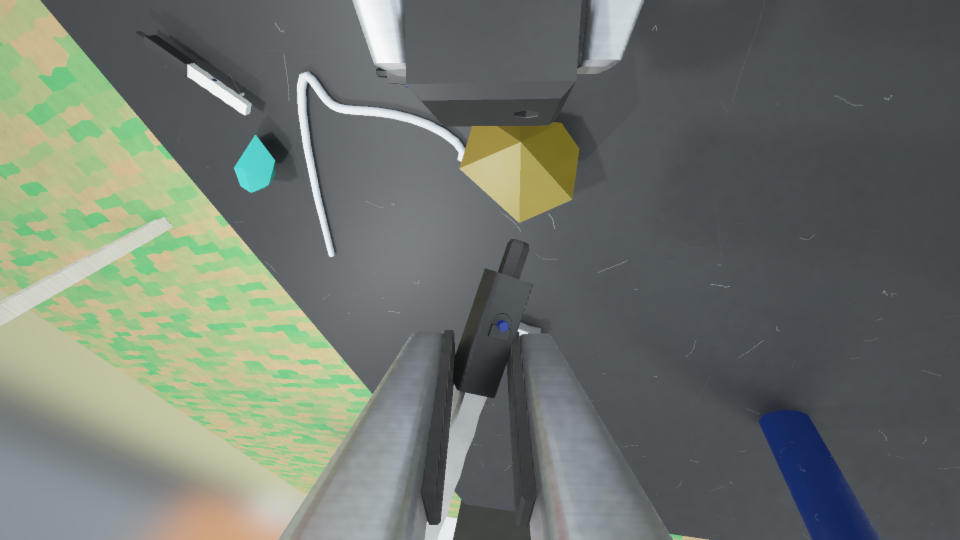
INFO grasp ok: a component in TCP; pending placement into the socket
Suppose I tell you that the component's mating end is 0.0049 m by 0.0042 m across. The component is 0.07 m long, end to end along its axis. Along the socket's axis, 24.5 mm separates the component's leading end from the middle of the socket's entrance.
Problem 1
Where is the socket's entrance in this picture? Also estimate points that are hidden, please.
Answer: (526, 114)
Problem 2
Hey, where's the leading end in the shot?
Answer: (520, 241)
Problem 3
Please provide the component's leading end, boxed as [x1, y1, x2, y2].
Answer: [512, 238, 528, 244]
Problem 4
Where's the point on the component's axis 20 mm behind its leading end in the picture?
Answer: (489, 330)
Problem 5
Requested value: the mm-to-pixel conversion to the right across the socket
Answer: 5.3
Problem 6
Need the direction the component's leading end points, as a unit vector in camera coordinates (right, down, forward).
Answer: [0.32, -0.95, 0.00]
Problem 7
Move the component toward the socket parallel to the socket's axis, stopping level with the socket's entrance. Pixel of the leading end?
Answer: (524, 117)
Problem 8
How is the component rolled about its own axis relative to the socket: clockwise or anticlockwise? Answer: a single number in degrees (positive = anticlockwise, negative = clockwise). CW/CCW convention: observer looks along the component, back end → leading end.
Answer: -21
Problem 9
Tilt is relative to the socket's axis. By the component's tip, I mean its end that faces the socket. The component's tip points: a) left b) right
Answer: b
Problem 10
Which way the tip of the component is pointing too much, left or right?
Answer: It points too much to the right.
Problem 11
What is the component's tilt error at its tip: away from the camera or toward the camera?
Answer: The tip is off by 13° away from the camera.
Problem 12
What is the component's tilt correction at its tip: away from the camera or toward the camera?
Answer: The tip needs 13° toward the camera.
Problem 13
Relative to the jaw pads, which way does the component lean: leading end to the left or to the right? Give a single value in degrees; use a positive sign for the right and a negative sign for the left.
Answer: 18
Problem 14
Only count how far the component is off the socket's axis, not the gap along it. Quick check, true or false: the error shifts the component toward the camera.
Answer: False
